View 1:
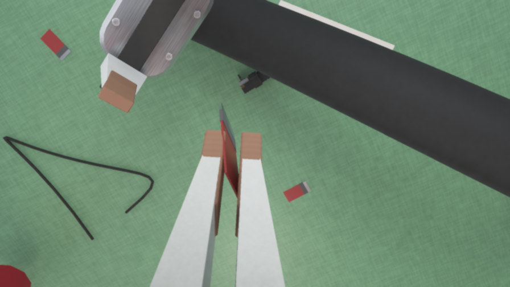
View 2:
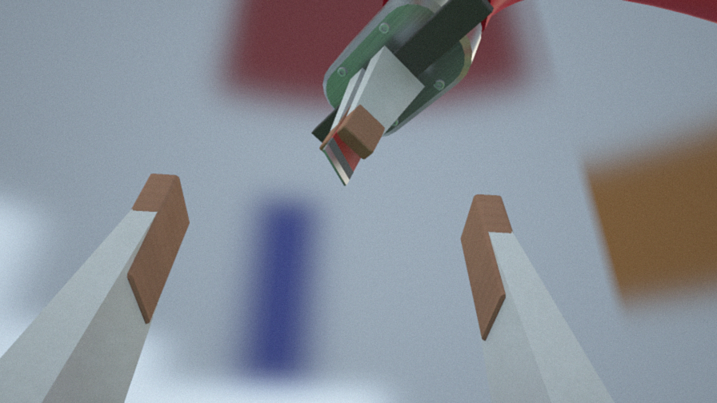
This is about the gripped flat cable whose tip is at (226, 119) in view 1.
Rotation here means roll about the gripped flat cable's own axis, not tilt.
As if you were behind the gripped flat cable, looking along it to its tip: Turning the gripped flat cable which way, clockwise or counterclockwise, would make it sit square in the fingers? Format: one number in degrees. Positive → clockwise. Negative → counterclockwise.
18
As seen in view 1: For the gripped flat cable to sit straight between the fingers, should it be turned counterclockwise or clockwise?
Clockwise
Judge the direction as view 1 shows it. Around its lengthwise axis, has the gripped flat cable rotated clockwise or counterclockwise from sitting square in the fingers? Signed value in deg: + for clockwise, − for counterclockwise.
-18
